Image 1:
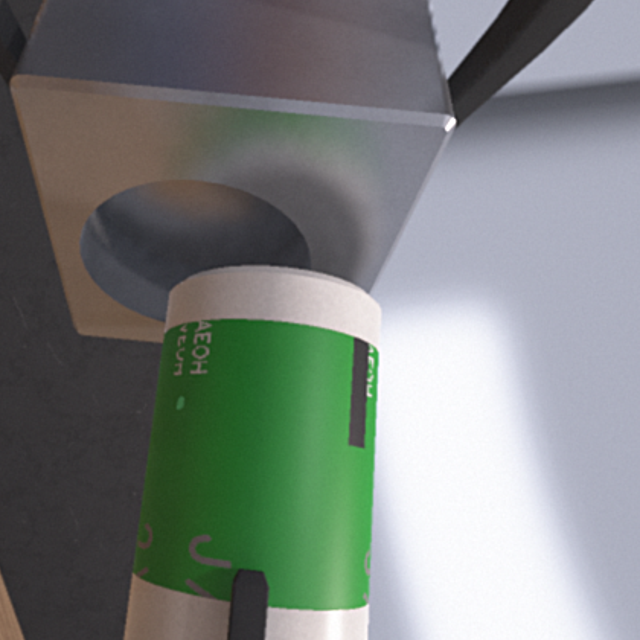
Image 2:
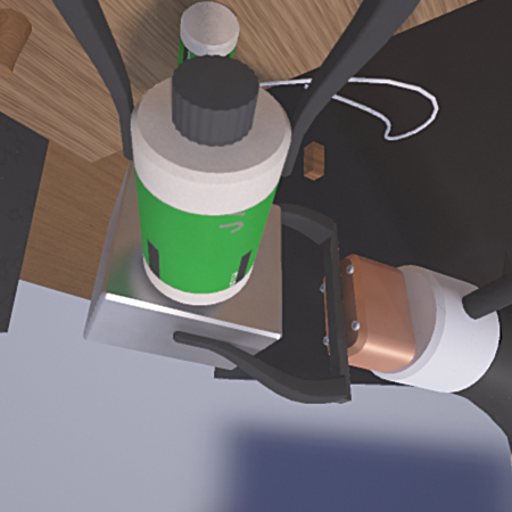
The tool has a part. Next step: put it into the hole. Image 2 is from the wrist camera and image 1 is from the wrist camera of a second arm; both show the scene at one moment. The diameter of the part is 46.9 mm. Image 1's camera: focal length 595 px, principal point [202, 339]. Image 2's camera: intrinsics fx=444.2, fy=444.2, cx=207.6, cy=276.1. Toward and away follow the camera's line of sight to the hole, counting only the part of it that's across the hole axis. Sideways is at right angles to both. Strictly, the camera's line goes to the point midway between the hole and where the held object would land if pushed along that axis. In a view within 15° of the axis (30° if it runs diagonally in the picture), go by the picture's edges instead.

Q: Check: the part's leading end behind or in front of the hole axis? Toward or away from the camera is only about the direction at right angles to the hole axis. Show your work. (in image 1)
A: Image 1: leading end at [273, 301], hole at [194, 265]
Image 2: leading end at [198, 258], hole at [198, 232]
Let g be the gap along the axis, d the offset away from image 1's camera, and s the offset to the right in image 1
s ≈ 18.5 mm
In image 1 it looks 5.6 mm out along the axis: 0.79 g + 0.61 d - 0.05 s = 5.6
In image 2 it looks 6.1 mm across the axis (right is positive): -0.91 d + 0.42 s = 6.1
Solving: g = 6.8 mm, d = 1.8 mm
Answer: Behind

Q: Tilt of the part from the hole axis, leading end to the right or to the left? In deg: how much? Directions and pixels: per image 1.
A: Right, 1 degree

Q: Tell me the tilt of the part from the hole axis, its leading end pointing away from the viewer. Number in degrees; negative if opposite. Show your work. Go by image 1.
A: If it were straight, the part would be seen about 55° from end-on
It's seen about 72° from end-on
Its tail end leans 72 - 55 = 17° away from the viewer, so its leading end points toward the viewer
Answer: -17
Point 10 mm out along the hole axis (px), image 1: [190, 301]
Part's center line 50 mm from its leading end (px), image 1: [252, 532]
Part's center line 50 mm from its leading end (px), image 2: [206, 178]
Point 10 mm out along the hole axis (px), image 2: [206, 221]
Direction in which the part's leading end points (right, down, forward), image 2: [-0.07, 0.51, 0.86]
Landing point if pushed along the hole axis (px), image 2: [192, 266]
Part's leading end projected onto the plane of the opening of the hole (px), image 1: [274, 276]

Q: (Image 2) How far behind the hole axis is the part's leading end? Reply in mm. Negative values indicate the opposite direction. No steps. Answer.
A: -17.4

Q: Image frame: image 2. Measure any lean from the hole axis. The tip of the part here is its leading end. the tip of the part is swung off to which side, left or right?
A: right

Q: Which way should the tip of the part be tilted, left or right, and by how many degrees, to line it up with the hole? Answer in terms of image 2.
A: Left, 16 degrees
